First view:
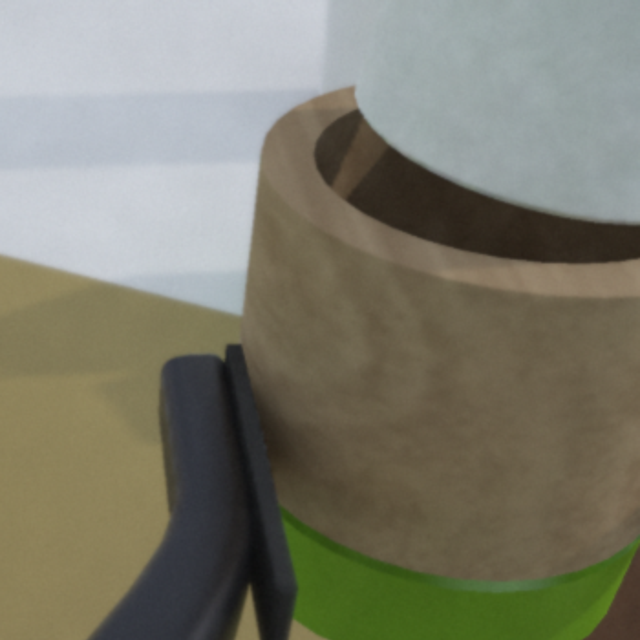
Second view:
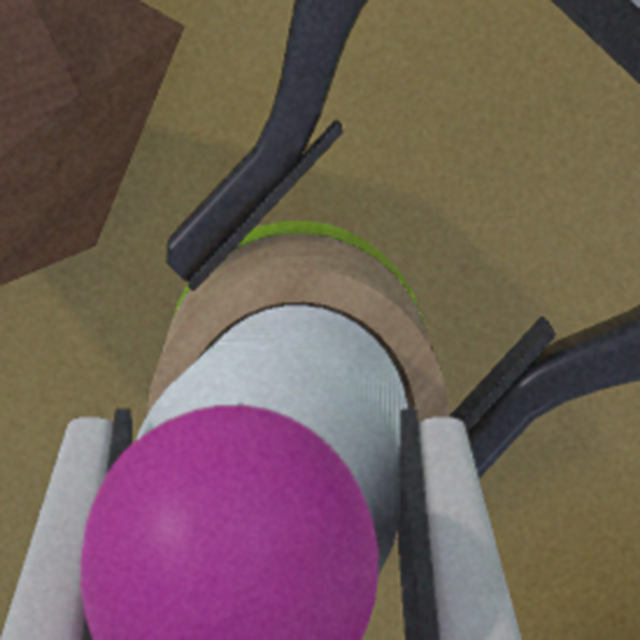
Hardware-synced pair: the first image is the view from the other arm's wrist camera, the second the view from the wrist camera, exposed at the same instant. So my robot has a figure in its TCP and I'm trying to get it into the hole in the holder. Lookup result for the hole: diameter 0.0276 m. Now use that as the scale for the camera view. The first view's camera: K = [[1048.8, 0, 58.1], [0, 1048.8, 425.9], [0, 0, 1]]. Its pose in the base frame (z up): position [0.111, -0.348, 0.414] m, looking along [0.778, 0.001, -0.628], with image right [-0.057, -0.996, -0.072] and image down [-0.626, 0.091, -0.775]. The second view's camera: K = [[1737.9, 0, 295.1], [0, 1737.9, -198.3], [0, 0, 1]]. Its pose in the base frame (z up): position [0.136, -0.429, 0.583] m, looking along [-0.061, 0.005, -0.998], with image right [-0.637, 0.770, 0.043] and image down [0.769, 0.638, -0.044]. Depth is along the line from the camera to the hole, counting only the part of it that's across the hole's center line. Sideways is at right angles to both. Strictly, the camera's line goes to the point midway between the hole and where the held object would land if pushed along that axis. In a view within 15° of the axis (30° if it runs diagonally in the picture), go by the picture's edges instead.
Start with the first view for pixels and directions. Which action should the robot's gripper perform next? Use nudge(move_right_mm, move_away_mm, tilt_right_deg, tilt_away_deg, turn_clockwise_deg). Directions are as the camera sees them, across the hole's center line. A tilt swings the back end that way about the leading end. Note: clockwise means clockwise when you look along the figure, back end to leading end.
nudge(-1.0, 0.4, -7, -2, 0)
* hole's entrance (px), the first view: (508, 166)
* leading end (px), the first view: (532, 135)
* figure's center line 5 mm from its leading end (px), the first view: (563, 65)
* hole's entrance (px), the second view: (298, 422)
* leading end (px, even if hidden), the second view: (298, 419)
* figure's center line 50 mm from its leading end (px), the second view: (254, 510)
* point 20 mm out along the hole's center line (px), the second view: (298, 474)
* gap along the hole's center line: 2.7 mm
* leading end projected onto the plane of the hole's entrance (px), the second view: (298, 413)
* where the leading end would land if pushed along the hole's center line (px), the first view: (522, 171)
